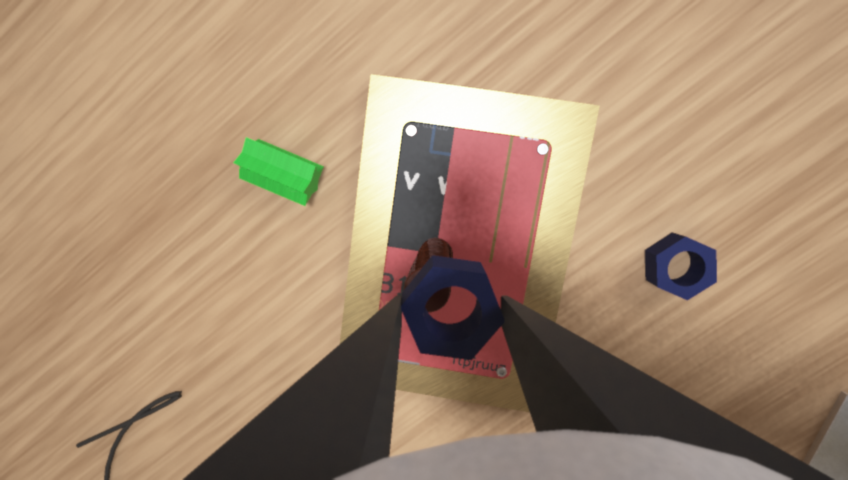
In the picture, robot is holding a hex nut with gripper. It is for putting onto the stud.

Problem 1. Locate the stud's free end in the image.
(427, 290)

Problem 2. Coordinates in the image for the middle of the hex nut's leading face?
(450, 298)

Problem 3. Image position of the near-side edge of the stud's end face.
(430, 269)

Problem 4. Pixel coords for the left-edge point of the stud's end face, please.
(405, 287)

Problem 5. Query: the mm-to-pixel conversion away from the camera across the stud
2.4

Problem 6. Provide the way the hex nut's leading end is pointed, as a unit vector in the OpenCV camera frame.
[0.00, -0.20, 0.98]

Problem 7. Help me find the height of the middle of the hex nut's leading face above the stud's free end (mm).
11 mm

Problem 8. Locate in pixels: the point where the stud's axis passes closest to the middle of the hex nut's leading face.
(425, 298)

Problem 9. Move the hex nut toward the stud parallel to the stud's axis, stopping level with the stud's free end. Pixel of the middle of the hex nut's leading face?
(450, 290)

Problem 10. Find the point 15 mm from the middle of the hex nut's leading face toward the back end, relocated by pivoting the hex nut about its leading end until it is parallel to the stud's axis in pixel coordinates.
(449, 311)

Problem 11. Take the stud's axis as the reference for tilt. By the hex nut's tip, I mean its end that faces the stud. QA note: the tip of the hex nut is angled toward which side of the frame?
Left

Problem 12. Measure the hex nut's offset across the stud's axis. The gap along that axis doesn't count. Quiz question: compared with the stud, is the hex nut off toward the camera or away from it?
Toward it

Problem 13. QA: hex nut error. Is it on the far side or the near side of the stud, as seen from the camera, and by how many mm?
Near side, 1 mm

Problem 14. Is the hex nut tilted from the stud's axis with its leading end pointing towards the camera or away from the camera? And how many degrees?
towards, 1°

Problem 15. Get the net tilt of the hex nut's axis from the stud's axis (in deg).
5°

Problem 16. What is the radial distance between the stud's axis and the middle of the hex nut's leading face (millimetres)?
10 mm
